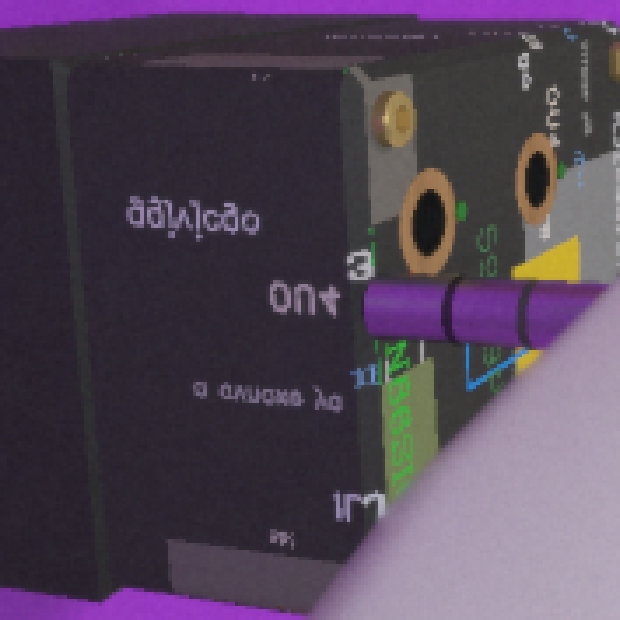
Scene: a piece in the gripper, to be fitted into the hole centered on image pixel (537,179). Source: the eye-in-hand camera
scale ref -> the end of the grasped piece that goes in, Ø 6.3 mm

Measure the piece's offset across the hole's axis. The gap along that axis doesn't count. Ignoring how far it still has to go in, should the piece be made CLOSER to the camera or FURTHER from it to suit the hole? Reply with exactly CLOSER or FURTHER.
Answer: FURTHER
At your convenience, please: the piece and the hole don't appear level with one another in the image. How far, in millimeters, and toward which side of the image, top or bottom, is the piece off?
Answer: Toward the bottom, 14 mm
